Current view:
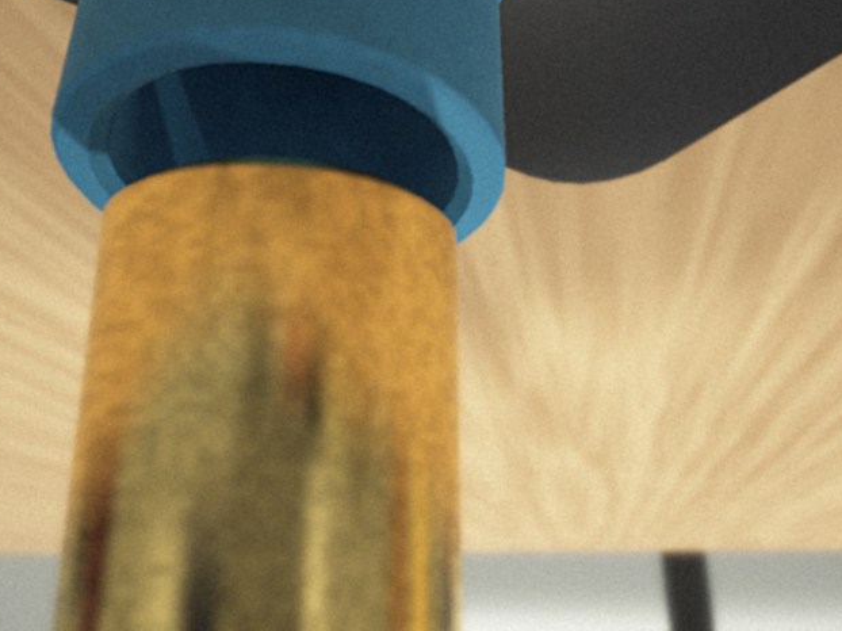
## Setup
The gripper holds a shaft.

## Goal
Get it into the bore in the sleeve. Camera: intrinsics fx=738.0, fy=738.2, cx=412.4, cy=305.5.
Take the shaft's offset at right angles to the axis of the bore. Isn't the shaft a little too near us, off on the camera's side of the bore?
Yes
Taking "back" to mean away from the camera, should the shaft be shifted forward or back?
back
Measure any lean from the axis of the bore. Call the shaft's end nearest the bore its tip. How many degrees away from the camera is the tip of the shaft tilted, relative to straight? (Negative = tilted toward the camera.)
-6°
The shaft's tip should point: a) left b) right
b
